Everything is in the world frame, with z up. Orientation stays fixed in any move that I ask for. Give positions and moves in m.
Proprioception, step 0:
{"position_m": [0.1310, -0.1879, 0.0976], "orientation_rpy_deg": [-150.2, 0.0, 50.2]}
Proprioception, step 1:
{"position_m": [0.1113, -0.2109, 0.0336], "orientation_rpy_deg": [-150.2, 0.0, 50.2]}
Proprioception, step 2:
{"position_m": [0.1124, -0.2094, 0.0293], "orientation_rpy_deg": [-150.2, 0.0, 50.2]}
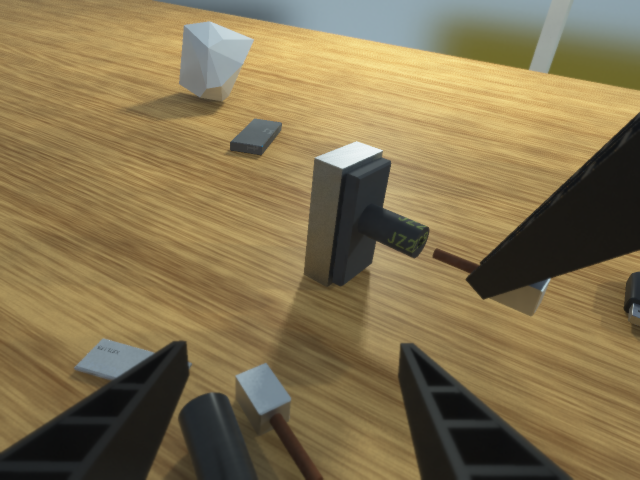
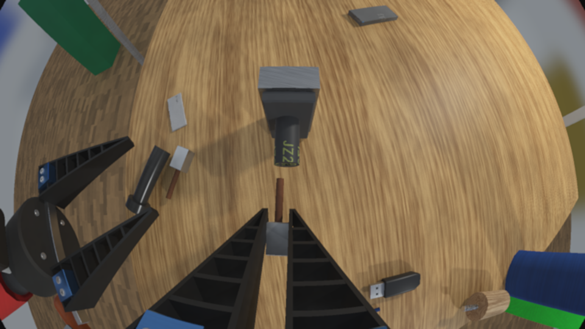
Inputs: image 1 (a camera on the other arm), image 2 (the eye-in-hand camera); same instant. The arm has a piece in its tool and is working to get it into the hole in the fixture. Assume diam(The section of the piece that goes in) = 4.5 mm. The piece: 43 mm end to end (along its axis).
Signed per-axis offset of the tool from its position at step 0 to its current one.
[-0.0186, -0.0215, -0.0683]
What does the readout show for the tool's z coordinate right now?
0.0293
